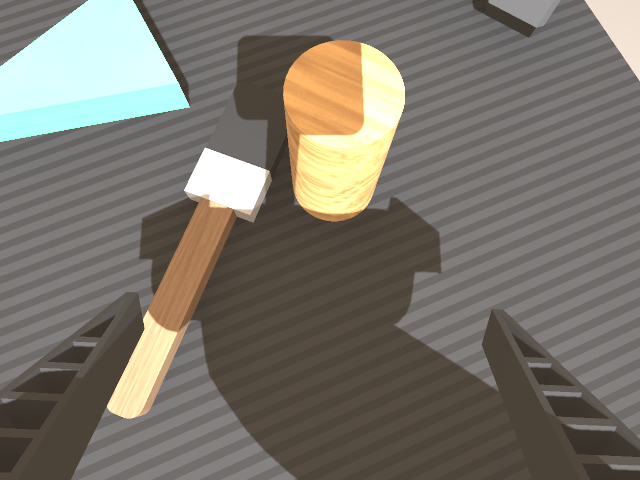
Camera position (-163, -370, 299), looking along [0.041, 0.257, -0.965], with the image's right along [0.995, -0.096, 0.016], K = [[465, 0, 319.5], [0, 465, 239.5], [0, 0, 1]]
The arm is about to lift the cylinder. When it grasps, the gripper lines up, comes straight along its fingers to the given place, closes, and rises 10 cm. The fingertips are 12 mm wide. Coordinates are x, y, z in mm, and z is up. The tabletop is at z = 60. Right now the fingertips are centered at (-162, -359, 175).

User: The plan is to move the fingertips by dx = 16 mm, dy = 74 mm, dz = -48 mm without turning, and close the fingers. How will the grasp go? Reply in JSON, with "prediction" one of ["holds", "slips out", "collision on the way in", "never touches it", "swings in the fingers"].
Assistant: {"prediction": "holds"}
